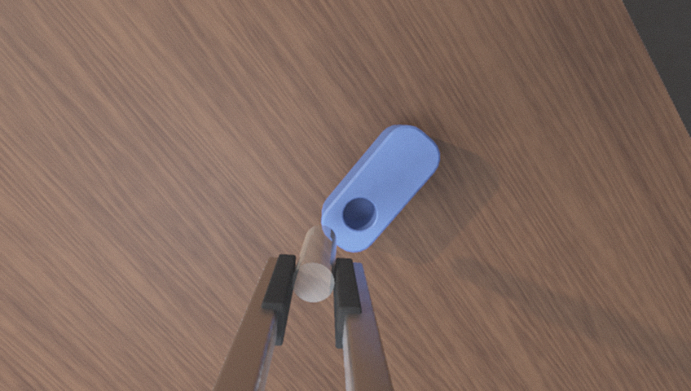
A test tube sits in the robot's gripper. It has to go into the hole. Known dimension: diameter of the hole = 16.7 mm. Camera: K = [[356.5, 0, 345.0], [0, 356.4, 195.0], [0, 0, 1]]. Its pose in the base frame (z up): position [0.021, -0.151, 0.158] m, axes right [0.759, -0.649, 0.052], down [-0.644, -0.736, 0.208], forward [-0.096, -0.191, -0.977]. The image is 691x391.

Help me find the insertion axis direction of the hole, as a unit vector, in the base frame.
[0.00, 0.00, -1.00]
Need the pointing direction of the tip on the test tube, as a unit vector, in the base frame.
[0.04, -0.03, -1.00]
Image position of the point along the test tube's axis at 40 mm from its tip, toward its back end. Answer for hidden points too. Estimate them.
[313, 280]
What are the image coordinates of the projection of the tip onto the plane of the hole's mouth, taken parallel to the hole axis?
[321, 224]
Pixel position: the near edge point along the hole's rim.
[357, 198]
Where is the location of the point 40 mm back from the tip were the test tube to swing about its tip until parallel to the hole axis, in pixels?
[319, 280]
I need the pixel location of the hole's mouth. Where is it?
[360, 214]
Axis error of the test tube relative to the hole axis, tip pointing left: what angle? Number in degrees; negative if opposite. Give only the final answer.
-3
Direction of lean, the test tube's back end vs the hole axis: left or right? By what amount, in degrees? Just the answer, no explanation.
left, 3 deg
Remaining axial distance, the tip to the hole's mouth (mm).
21.5 mm
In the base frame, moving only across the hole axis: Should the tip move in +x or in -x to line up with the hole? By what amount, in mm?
+x, 17.5 mm
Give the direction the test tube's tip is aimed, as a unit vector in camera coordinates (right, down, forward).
[-0.01, -0.21, 0.98]
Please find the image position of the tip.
[321, 239]
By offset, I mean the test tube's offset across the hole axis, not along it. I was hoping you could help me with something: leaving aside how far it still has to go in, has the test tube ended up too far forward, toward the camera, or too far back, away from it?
back
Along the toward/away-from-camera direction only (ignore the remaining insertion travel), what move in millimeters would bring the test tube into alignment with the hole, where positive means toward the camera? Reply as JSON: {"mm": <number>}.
{"mm": 2.3}
